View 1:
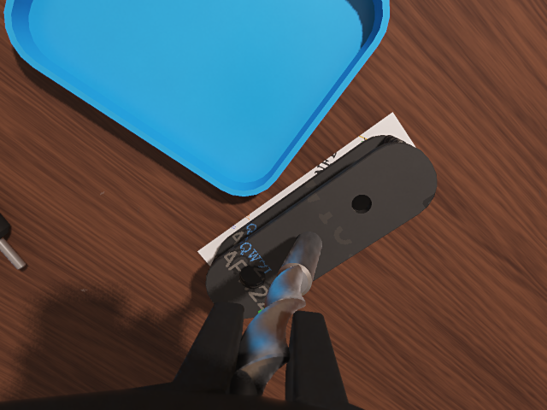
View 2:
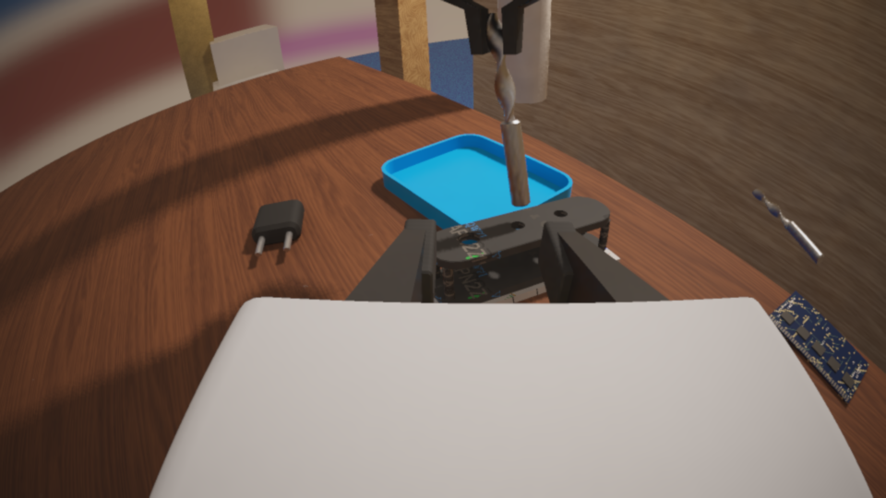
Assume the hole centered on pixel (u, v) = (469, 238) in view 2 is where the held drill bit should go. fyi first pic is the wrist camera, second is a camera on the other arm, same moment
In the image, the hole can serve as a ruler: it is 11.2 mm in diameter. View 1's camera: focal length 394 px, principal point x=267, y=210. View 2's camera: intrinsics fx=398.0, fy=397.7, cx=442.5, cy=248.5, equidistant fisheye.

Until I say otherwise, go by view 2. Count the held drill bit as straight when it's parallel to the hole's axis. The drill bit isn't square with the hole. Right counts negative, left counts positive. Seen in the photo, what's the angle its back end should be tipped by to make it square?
-7°
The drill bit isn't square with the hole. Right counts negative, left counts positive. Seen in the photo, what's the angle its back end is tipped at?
7°
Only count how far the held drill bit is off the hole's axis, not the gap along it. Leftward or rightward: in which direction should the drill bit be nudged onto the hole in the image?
Leftward
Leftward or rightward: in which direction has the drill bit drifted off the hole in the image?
Rightward
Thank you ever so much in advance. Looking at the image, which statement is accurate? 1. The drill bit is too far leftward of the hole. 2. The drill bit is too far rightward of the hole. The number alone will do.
2
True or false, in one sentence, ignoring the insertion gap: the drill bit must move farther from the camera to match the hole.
False, it must not move farther from the camera.
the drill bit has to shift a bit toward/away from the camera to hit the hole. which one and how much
toward, 15 mm
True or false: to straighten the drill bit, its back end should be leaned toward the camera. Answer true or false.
true
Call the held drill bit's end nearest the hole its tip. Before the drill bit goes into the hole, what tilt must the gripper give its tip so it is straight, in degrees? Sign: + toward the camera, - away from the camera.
-9°
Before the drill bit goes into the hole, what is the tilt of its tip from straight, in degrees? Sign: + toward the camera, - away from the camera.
+9°
